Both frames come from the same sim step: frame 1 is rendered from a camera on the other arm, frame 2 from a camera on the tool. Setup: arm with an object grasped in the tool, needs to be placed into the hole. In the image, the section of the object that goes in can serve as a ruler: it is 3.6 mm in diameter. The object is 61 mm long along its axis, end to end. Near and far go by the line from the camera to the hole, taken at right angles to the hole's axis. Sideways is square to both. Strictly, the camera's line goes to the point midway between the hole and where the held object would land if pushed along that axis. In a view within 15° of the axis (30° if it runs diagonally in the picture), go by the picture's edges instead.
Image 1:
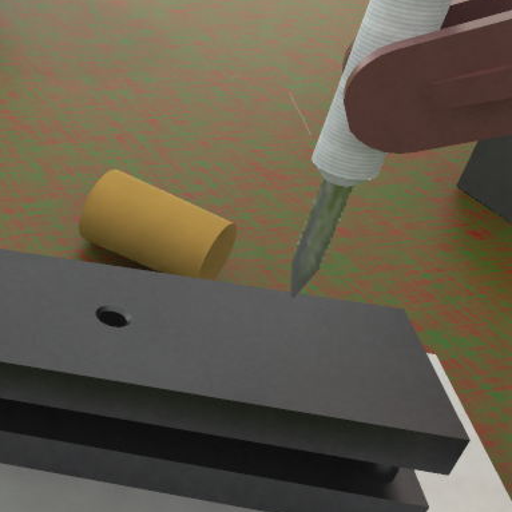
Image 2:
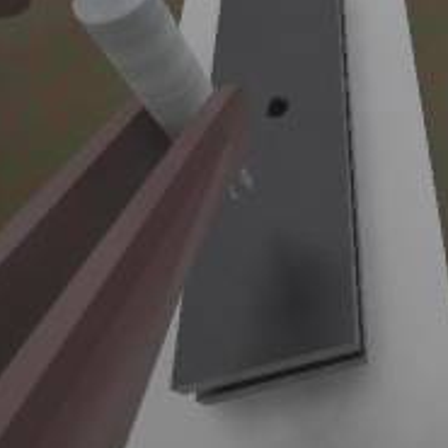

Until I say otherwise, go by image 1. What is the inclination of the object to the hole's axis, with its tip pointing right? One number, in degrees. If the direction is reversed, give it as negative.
0
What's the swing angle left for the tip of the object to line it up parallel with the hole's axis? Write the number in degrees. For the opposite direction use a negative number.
0
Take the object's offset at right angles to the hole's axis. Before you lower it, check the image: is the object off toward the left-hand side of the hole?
No
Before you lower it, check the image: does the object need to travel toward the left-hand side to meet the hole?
Yes
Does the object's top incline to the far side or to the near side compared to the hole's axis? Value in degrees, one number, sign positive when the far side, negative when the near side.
0
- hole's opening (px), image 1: (113, 316)
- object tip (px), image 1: (292, 296)
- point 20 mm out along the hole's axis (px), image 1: (144, 197)
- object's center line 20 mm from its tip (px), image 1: (345, 164)
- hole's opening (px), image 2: (276, 106)
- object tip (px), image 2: (249, 199)
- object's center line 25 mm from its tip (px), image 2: (206, 135)
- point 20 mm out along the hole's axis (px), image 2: (253, 55)
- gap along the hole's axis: 9 mm
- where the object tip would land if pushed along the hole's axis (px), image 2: (261, 218)
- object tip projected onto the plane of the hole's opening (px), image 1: (271, 349)
